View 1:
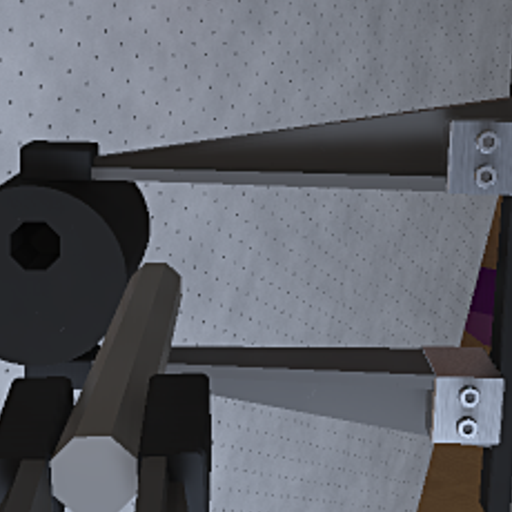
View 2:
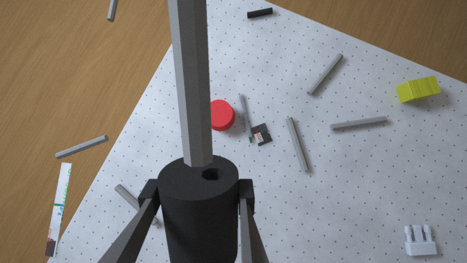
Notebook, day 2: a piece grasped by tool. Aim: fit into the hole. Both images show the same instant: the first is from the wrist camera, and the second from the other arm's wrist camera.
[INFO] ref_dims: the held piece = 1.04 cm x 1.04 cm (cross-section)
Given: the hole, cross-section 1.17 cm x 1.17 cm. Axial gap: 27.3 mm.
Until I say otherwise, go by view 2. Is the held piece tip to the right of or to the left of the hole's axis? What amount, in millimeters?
Left, 5.8 mm
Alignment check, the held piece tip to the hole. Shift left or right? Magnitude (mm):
Right, 5.8 mm
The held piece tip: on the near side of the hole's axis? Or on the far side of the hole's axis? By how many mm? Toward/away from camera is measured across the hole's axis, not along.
Near side, 30.3 mm
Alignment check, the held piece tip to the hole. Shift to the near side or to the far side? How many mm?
Far side, 30.3 mm
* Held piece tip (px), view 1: (156, 286)
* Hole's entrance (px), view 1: (34, 245)
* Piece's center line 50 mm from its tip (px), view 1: (128, 374)
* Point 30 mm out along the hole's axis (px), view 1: (3, 279)
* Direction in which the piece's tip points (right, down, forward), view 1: [-0.02, -0.19, 0.98]
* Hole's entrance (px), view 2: (212, 174)
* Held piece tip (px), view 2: (198, 159)
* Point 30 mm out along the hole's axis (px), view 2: (210, 123)
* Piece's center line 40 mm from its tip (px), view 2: (190, 45)
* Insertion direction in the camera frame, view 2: [0.00, 0.92, 0.40]
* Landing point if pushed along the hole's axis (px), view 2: (202, 215)
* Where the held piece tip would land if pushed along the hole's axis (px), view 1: (166, 255)
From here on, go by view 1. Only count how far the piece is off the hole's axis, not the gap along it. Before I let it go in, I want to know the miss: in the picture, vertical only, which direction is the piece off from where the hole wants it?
Down
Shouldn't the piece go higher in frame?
Yes
